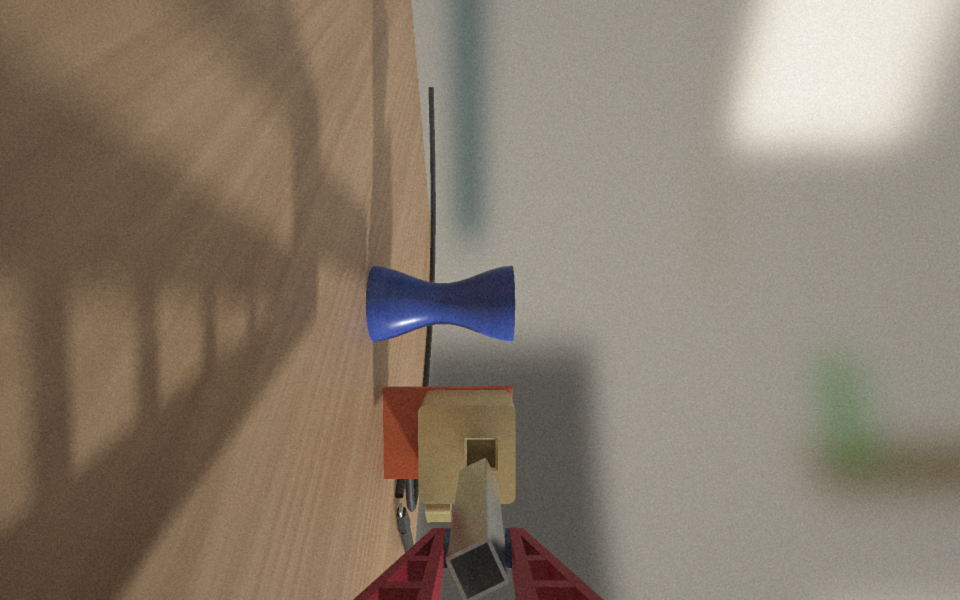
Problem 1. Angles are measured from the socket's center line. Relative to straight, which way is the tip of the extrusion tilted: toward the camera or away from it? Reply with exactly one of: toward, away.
away
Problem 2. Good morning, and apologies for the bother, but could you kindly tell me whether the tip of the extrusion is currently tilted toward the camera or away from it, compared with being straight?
Away
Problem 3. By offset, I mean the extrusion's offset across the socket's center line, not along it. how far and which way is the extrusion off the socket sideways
1.4 mm left
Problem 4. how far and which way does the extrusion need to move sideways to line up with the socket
1.4 mm right
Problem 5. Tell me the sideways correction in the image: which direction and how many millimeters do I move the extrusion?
Right, 1.4 mm
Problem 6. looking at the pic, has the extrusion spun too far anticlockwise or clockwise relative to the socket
anticlockwise
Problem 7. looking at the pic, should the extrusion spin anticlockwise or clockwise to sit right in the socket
clockwise
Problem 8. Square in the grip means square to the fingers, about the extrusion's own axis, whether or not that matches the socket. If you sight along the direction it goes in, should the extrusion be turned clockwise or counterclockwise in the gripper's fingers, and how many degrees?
Clockwise, 25 degrees
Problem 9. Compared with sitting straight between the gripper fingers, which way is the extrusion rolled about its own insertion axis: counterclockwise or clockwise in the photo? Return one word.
counterclockwise
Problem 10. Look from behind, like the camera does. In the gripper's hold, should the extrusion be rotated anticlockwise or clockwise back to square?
It should be rotated clockwise by 25 degrees.
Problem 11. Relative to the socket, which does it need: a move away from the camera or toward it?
toward
